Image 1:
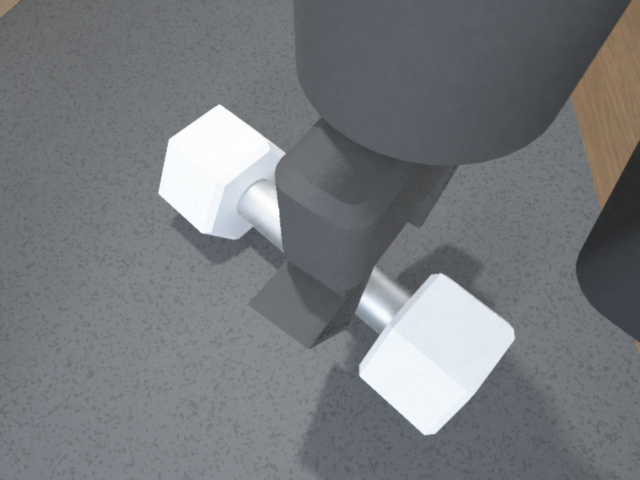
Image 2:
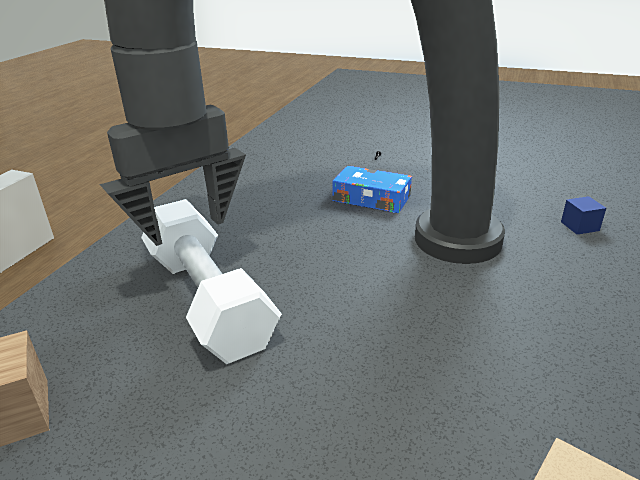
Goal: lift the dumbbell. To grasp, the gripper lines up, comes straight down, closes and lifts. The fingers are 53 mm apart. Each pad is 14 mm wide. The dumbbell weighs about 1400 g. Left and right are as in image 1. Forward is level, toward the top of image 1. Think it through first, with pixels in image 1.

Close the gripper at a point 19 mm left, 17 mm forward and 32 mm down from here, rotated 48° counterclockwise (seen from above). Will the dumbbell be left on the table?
Open fingertips: [317, 217] and [340, 308]
Their height above the table: 25 mm
Way in: a finger hits the dumbbell at [356, 297].
Answer: Yes
